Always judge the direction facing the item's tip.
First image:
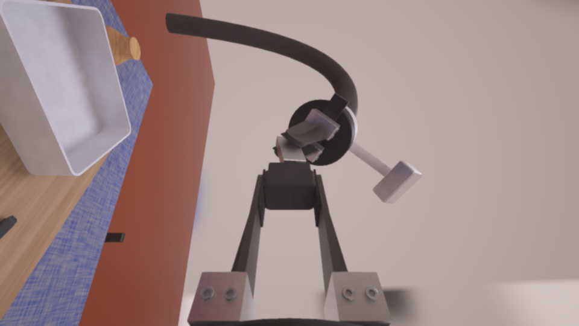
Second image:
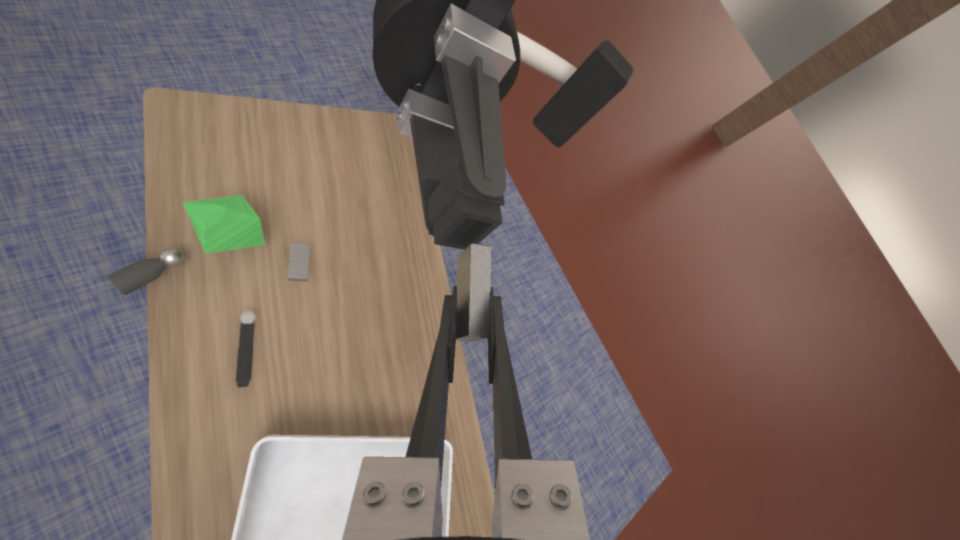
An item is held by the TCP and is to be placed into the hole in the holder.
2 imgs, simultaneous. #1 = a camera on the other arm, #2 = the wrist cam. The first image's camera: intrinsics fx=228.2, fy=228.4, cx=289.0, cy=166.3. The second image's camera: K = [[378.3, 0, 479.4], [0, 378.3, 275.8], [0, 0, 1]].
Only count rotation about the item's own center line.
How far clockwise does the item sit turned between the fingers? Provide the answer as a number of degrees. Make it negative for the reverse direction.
-20

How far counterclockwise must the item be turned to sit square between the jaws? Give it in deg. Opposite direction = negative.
-20
